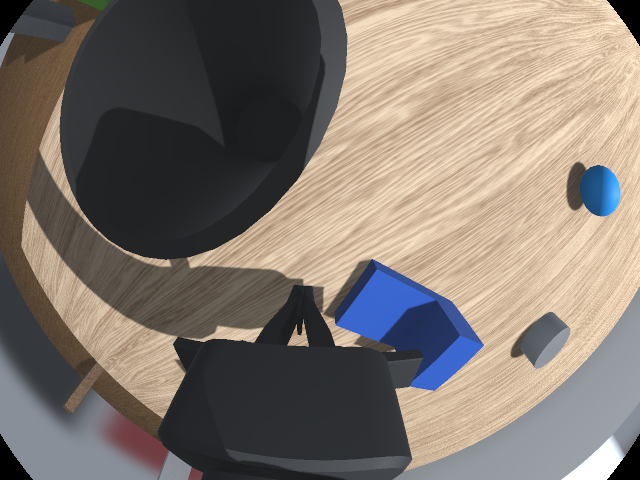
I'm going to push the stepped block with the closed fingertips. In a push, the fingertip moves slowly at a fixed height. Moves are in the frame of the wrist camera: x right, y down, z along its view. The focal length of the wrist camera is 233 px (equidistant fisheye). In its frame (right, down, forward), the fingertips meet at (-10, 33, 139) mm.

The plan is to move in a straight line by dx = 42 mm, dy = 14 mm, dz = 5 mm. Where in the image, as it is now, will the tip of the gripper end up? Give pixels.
(368, 312)

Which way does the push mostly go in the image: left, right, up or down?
right

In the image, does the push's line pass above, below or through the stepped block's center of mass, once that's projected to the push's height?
Through it

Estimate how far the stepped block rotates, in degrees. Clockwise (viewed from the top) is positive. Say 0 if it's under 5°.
0
